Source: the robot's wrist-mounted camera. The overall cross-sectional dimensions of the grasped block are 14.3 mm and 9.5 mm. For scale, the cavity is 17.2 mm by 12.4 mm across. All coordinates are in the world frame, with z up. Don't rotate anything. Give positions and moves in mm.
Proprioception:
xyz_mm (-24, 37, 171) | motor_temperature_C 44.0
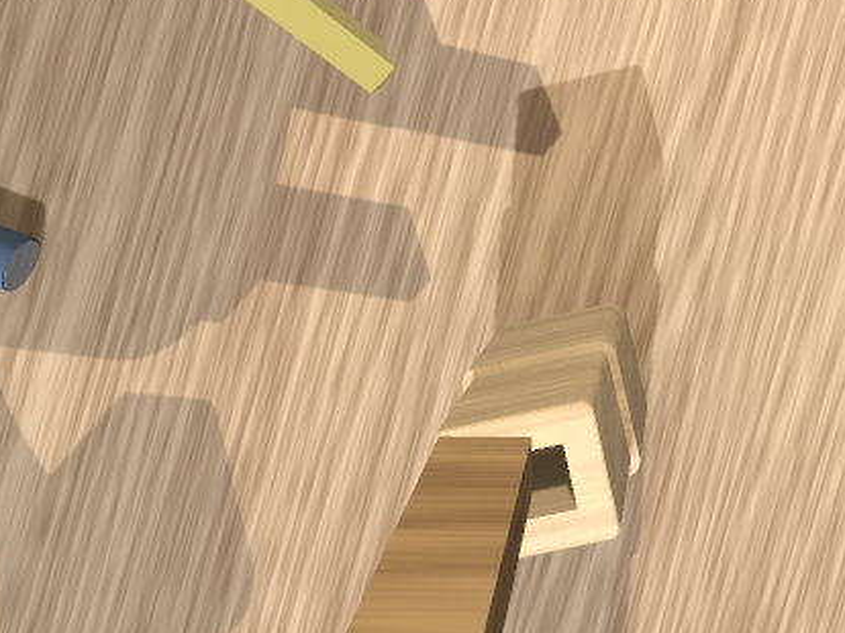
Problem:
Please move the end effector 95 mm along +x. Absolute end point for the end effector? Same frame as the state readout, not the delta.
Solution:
(71, 37, 171)
